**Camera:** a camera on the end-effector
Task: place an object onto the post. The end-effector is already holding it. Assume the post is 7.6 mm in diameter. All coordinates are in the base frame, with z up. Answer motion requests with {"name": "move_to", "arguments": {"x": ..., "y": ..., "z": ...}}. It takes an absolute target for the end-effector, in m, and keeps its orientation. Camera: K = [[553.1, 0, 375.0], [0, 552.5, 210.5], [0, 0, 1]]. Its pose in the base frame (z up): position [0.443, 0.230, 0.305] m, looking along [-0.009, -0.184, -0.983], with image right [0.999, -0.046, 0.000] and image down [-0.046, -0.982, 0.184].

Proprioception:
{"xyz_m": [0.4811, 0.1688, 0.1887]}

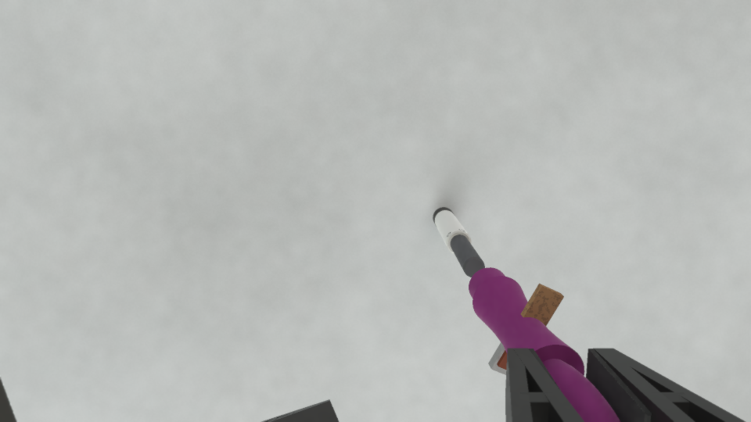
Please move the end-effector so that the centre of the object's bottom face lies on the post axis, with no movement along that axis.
{"name": "move_to", "arguments": {"x": 0.4800, "y": 0.1695, "z": 0.1887}}
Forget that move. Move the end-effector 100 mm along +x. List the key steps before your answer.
Now at [0.4811, 0.1688, 0.1887]
Move by [0.1000, 0.0000, 0.0000]
x: 0.4811 + 0.1000 = 0.5811
y: 0.1688 + 0.0000 = 0.1688
z: 0.1887 + 0.0000 = 0.1887
So: {"name": "move_to", "arguments": {"x": 0.5811, "y": 0.1688, "z": 0.1887}}
